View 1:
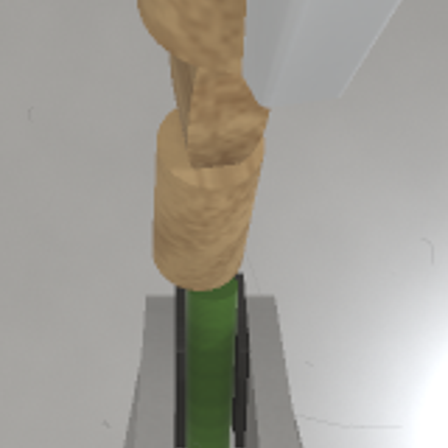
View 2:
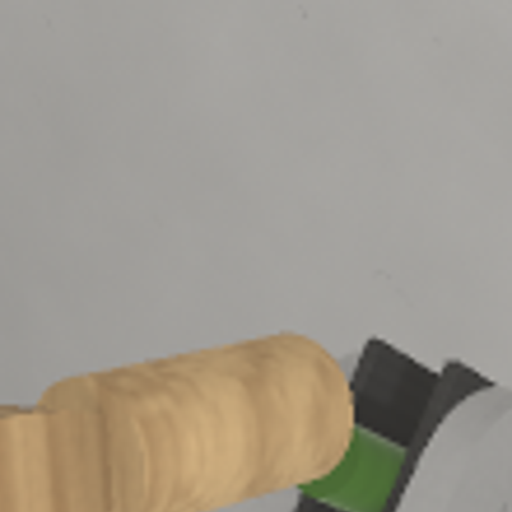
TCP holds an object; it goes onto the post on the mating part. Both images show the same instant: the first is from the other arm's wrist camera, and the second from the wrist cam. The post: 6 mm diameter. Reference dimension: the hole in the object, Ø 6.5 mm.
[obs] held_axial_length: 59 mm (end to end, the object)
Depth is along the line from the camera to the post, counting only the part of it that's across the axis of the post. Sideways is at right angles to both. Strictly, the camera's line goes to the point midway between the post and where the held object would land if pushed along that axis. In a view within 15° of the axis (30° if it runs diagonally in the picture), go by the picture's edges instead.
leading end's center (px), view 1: (197,251)
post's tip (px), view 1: (212,285)
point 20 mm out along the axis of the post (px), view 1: (216,128)
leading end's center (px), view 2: (295,407)
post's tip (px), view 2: (324,456)
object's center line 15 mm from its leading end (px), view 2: (149,444)
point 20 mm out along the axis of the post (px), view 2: (150,376)
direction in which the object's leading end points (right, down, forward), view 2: [0.73, -0.22, 0.65]
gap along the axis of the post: 3 mm
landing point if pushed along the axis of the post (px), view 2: (319,418)
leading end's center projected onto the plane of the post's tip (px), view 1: (197,273)
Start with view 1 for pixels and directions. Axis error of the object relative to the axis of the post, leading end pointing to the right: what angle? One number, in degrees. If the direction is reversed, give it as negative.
-3
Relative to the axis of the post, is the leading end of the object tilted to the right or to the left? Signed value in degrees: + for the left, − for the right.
3
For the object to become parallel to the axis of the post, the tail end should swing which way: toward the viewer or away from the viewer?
away
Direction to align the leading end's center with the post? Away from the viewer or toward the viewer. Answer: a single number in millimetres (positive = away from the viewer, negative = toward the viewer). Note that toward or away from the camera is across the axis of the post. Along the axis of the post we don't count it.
-2
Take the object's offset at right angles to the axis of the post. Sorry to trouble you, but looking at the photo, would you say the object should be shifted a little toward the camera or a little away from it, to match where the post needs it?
toward
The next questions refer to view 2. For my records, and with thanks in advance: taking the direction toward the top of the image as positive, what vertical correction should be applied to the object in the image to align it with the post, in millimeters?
-2 mm
